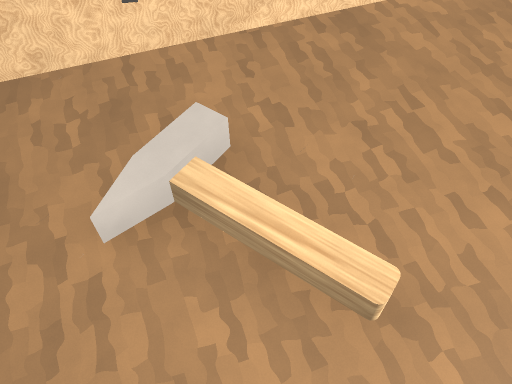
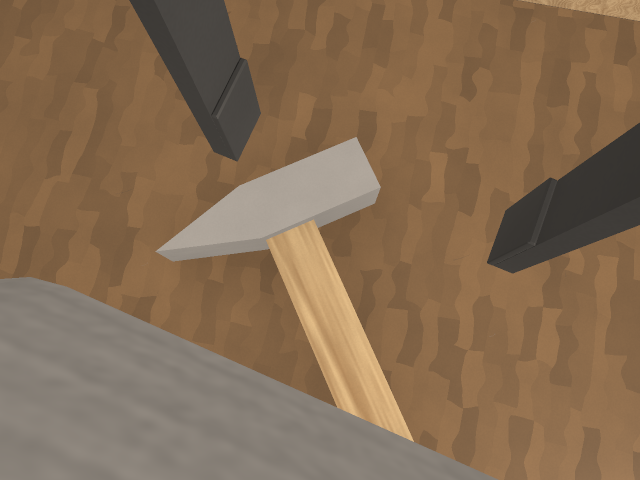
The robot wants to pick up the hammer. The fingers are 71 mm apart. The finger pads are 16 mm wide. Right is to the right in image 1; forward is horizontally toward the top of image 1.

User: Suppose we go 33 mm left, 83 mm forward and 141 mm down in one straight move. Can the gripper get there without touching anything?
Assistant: Yes
